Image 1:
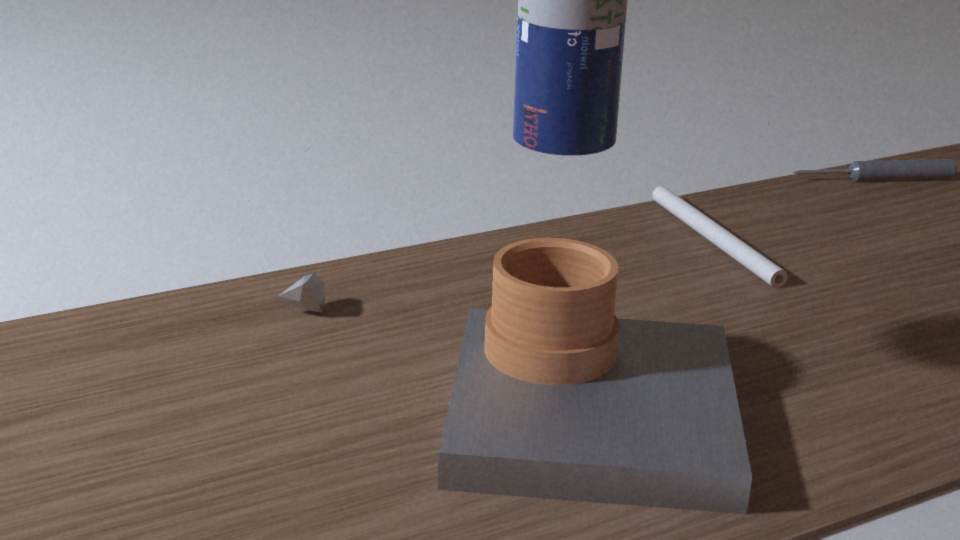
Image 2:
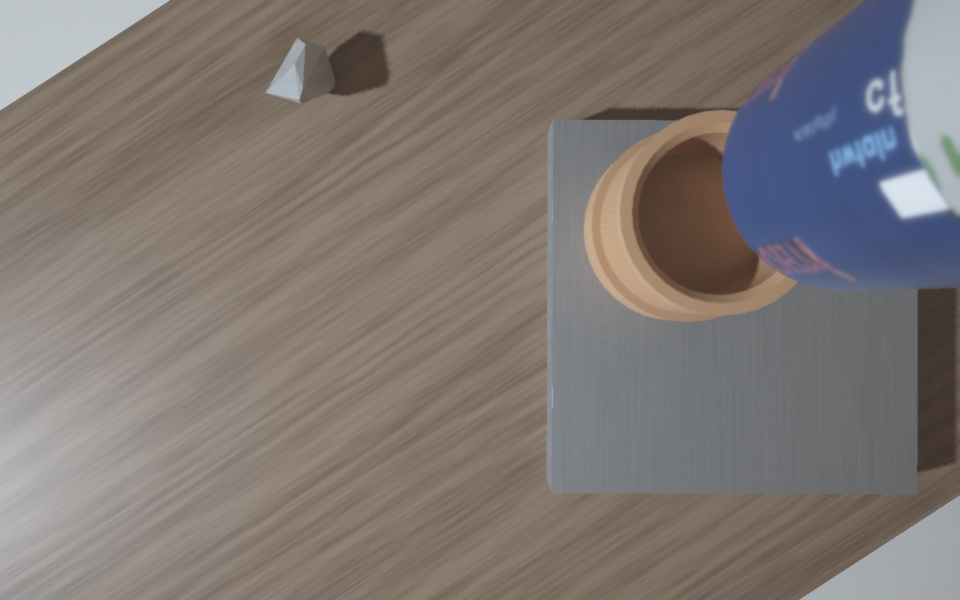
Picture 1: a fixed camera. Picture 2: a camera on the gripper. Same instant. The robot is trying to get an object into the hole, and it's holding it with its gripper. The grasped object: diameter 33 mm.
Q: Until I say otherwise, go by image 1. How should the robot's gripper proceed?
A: It's lined up and straight, so slide it straight in.
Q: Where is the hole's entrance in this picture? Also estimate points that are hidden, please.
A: [555, 263]
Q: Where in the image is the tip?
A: [564, 138]
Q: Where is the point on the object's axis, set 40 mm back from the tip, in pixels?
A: [571, 14]
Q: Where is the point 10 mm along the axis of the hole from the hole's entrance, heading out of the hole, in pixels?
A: [557, 235]
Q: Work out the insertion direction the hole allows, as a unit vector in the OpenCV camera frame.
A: [-0.03, 0.90, 0.43]
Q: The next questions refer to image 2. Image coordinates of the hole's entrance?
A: [722, 212]
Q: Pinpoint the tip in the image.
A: [841, 170]
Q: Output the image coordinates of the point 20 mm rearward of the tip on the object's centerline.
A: [941, 134]
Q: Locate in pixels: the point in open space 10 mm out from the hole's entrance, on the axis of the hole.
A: [741, 205]
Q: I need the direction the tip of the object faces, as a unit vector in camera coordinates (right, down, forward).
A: [0.00, 0.00, 1.00]
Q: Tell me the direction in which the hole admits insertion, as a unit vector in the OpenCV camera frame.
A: [0.00, 0.00, 1.00]
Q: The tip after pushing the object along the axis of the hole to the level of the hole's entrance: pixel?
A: [723, 212]
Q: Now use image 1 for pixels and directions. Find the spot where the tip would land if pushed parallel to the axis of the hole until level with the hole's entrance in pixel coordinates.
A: [556, 263]
